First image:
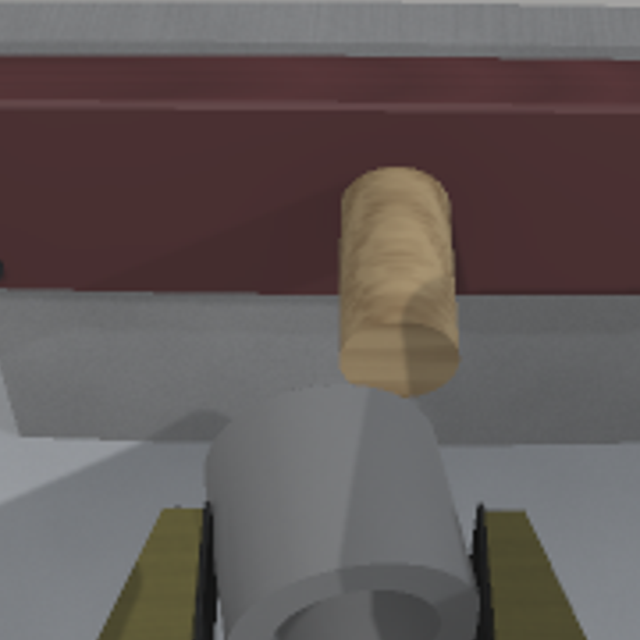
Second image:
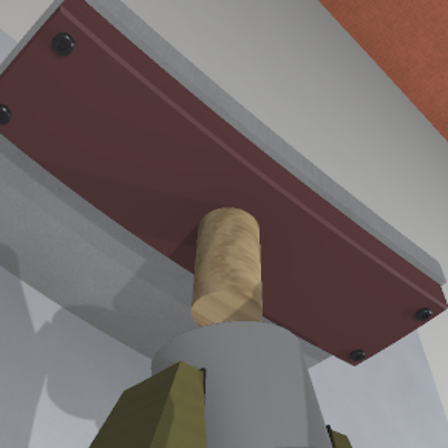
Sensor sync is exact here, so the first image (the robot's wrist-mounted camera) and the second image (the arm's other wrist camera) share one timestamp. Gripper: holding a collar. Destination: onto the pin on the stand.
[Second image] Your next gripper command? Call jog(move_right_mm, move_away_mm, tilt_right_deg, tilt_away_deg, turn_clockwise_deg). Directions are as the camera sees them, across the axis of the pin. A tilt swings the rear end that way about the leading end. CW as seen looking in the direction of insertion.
jog(-0.1, 12.9, -10, -4, 0)
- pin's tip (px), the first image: x=399, y=361
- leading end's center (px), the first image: x=320, y=461
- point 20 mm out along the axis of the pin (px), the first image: x=403, y=505
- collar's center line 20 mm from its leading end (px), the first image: x=353, y=627
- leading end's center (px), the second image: x=226, y=361
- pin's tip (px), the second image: x=226, y=314
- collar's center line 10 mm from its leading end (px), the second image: x=237, y=414
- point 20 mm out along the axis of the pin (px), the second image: x=225, y=396
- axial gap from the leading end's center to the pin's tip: 21 mm
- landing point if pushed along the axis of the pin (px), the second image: x=228, y=270
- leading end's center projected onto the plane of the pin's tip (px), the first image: x=324, y=305
